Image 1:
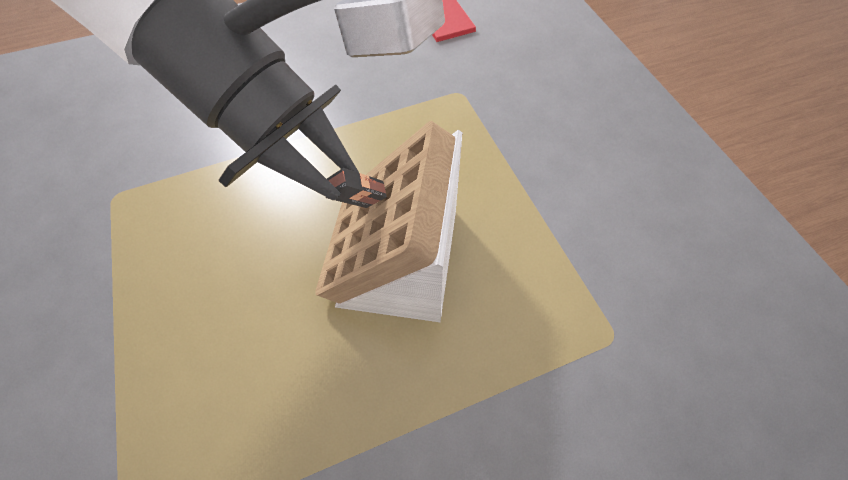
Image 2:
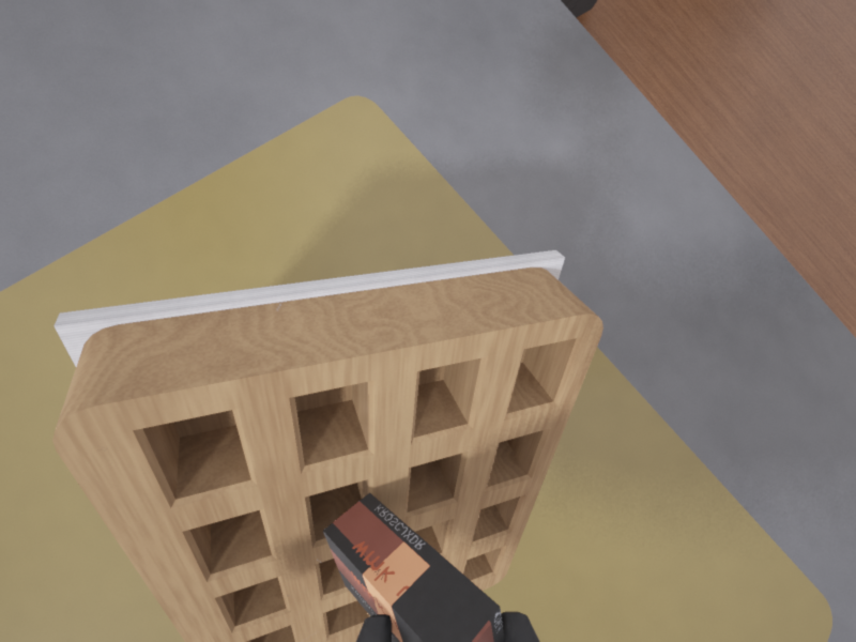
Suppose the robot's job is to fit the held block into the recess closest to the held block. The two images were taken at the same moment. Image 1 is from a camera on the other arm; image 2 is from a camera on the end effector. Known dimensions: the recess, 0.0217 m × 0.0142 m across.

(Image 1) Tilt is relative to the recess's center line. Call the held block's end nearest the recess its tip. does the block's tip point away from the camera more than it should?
yes
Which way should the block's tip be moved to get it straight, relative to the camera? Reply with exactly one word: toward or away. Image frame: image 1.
toward
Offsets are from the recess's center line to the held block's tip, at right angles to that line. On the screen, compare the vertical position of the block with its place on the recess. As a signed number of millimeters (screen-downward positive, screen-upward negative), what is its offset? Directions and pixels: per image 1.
+3.2 mm
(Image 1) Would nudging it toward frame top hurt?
No
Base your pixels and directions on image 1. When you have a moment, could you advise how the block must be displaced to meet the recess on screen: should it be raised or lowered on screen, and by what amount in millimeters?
Raised, 3.2 mm
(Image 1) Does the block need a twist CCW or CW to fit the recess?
It needs a 7° twist CW.
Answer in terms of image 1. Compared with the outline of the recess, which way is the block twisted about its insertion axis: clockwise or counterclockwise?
It's twisted counterclockwise.
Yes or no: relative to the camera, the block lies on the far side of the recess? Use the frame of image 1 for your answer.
Yes
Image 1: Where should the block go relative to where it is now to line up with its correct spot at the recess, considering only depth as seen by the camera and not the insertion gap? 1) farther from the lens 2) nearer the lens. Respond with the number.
2
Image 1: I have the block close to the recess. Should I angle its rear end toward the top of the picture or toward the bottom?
Top
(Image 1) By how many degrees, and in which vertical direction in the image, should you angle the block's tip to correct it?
9° down
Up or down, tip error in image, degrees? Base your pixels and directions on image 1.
Up 9°
